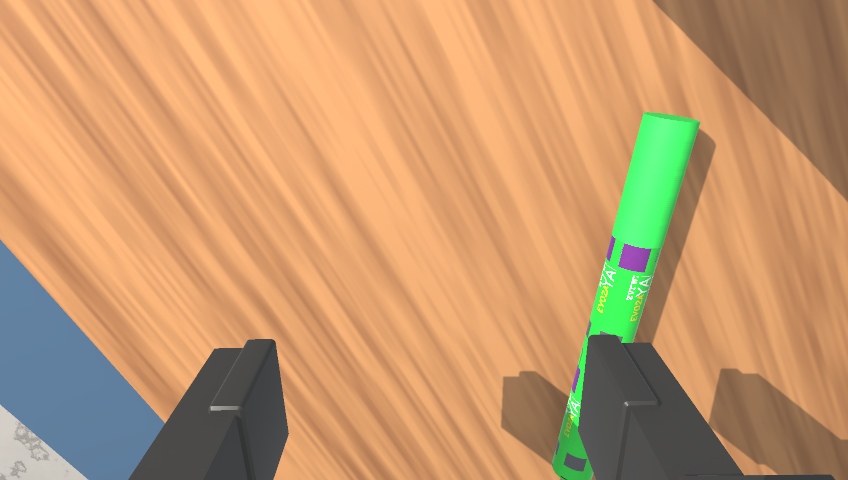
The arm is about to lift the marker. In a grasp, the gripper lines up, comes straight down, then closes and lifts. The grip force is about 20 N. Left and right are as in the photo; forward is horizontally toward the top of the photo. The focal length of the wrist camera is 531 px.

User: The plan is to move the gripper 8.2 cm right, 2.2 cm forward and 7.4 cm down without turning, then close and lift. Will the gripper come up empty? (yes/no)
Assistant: no

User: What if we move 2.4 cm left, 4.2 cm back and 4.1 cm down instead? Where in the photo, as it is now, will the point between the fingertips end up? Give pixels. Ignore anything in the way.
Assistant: [356, 413]

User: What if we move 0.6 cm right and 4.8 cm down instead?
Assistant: [452, 285]

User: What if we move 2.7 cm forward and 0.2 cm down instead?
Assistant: [432, 268]
